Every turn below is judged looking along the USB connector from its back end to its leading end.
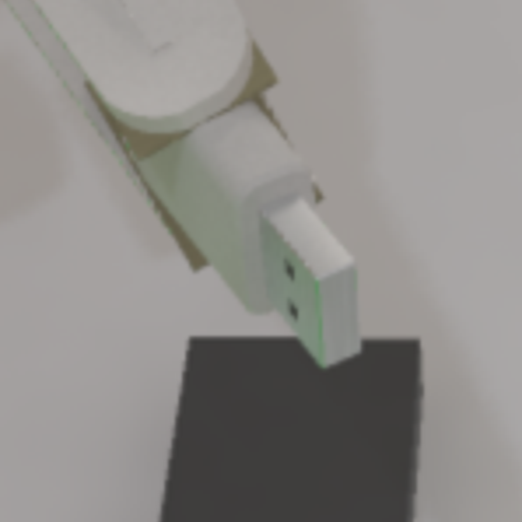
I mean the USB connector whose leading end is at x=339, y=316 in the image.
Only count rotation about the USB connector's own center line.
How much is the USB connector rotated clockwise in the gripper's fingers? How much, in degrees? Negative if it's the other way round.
-15
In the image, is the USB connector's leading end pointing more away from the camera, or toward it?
toward
